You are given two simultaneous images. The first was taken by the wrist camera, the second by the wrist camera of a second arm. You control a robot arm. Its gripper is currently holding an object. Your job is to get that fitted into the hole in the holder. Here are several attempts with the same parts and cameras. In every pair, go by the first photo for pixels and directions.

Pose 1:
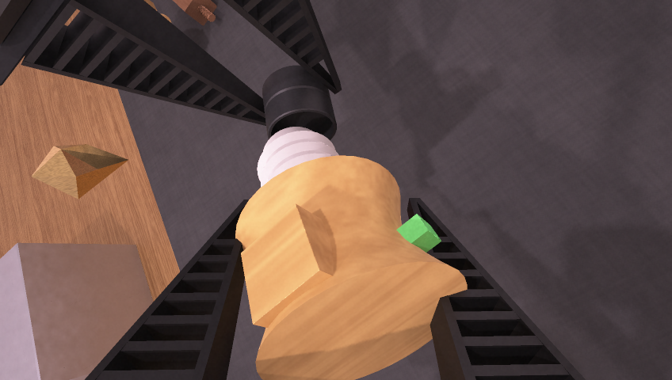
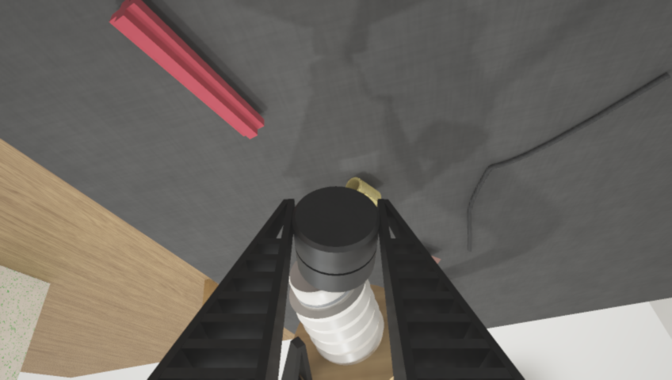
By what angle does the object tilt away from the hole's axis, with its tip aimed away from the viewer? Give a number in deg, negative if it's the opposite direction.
19.3

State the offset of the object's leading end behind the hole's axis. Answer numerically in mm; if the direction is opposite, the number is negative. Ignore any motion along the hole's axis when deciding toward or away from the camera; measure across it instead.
4

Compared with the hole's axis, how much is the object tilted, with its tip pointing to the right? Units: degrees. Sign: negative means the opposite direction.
-8.5

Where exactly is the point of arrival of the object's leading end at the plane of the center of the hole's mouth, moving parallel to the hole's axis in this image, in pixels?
(290,140)

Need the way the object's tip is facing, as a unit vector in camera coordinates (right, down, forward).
[-0.32, -0.64, 0.70]

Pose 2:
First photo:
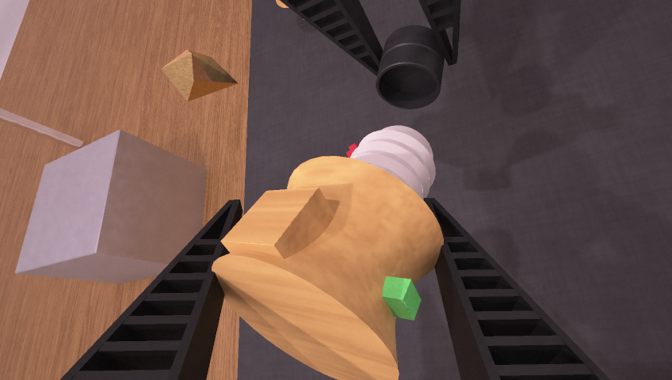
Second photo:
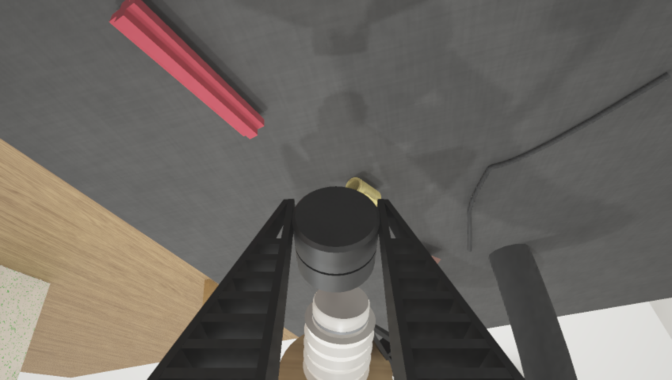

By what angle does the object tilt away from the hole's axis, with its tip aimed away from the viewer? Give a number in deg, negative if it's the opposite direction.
17.0

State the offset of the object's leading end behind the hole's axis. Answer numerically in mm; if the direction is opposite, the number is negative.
0

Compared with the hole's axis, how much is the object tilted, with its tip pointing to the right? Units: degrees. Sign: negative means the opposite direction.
13.5

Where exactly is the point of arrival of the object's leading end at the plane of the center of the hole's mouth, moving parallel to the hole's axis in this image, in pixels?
(413,89)

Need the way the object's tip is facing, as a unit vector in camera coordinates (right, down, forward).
[0.46, -0.64, 0.62]
